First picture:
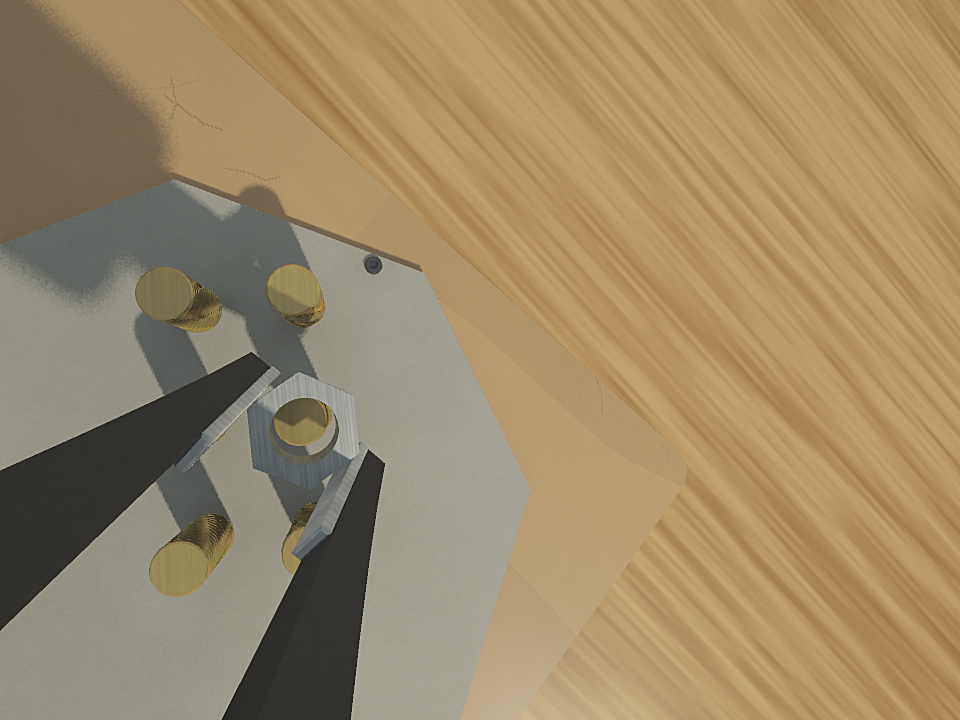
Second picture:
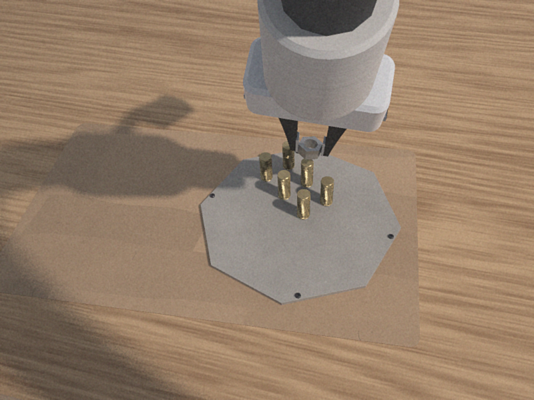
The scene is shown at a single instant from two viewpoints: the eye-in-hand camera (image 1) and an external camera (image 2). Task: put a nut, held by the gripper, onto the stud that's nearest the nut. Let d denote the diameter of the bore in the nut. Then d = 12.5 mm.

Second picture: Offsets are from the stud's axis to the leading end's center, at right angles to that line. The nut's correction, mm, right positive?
-1.7 mm
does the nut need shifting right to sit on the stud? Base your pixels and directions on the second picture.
no
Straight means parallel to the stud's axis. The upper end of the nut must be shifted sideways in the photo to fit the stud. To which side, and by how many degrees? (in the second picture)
Left, 5°
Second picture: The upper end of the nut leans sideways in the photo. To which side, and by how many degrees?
Right, 5°
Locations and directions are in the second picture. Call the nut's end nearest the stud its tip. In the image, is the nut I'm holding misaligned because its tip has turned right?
No
